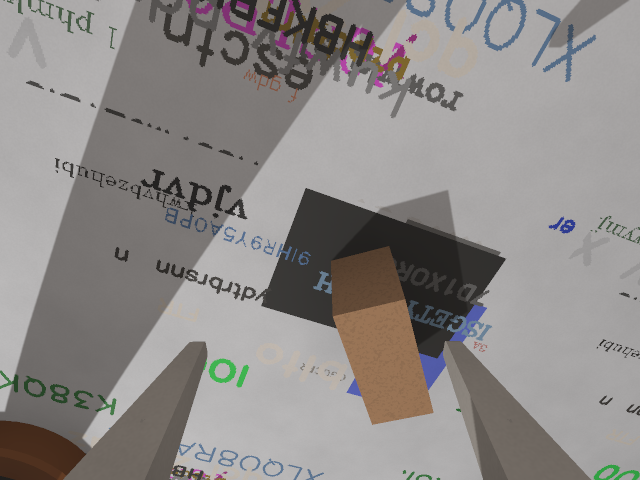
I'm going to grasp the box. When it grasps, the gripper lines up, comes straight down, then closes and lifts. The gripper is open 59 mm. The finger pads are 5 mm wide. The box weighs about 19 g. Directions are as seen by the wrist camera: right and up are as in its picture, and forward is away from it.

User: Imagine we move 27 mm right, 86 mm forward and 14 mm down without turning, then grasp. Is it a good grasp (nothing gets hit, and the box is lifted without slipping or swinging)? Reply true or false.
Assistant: true
